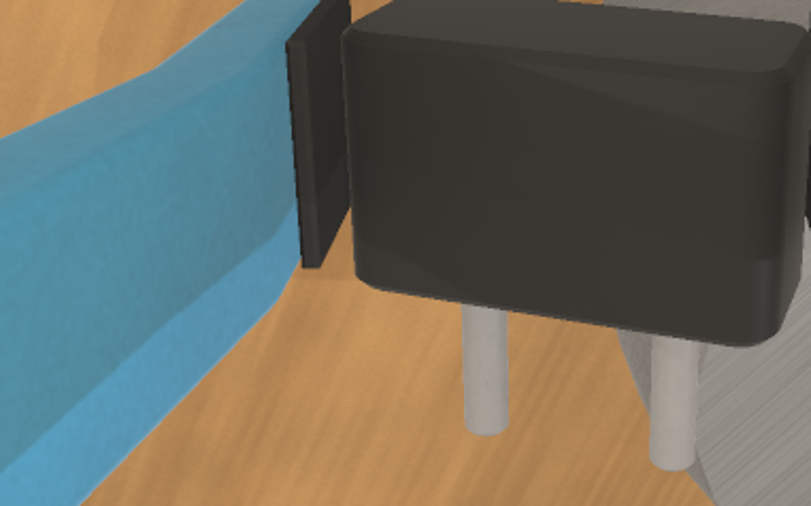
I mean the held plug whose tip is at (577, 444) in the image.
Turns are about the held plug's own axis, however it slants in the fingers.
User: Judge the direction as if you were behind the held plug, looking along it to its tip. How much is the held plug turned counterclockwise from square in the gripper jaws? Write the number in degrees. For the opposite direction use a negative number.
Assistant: -17
